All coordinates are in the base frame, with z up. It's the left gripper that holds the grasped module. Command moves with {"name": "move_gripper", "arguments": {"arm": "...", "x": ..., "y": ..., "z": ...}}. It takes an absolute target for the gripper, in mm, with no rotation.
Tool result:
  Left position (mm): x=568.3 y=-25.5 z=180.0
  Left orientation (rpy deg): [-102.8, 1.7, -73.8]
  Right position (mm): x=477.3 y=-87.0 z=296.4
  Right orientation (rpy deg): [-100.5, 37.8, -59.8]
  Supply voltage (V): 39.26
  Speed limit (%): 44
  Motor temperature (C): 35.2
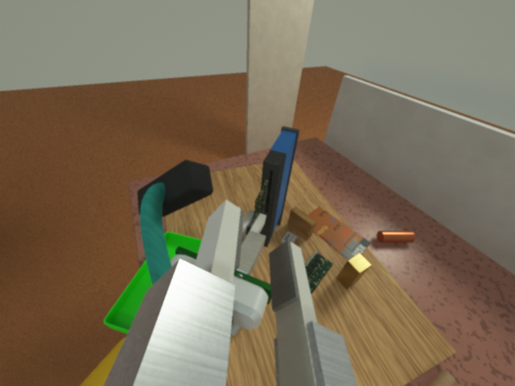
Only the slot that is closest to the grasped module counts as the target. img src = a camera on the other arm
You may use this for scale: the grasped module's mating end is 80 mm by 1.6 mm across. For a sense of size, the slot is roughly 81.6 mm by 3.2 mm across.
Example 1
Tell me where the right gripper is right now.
x=477.3 y=-87.0 z=296.4
